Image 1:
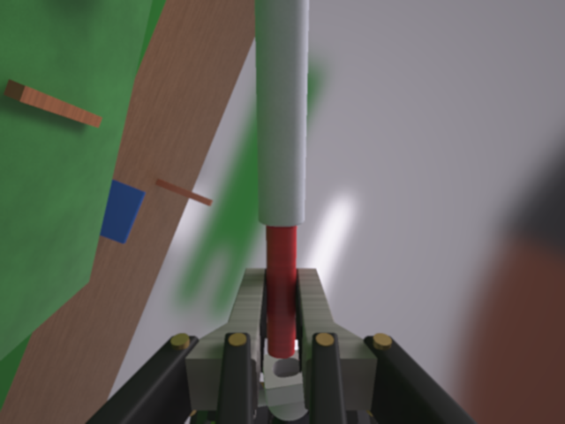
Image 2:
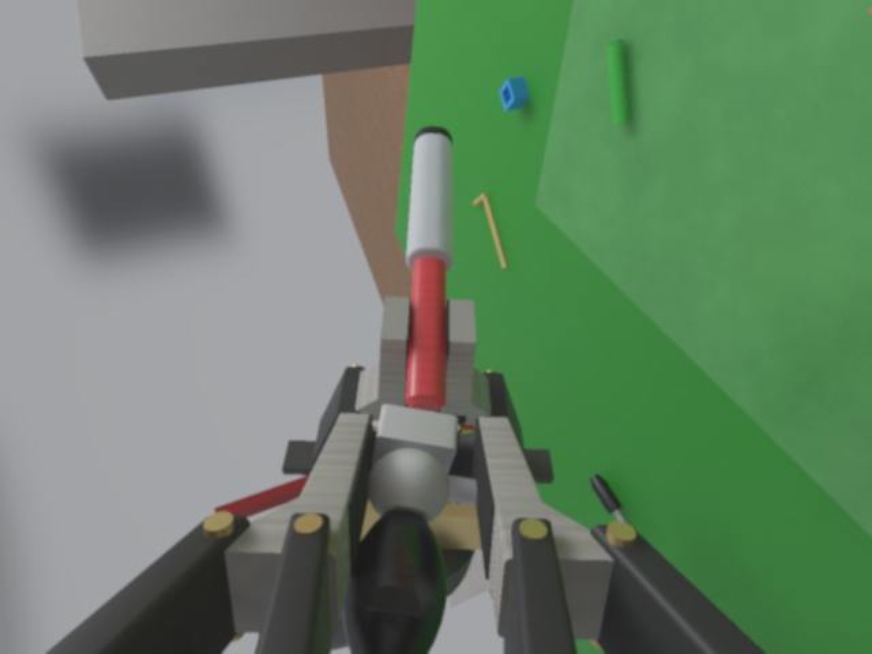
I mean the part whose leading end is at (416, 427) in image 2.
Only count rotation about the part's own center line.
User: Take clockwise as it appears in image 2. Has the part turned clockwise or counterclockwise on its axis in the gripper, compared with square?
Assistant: clockwise
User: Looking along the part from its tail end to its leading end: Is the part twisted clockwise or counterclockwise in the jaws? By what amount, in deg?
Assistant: 8° clockwise
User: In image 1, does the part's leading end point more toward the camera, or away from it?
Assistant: toward
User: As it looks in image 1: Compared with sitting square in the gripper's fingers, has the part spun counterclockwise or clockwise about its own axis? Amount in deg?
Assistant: 8° counterclockwise
